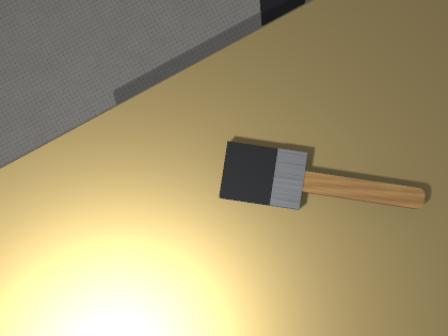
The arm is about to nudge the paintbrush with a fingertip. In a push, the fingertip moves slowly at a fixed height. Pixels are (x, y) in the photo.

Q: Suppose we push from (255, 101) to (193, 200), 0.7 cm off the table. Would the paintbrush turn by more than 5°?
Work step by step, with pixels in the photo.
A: In the photo, it goes mostly down.
The center of mass is at (301, 181).
The push's line passes left of the center of mass.
Pushing down, left of the center of mass, turns it counterclockwise.
Answer: Yes
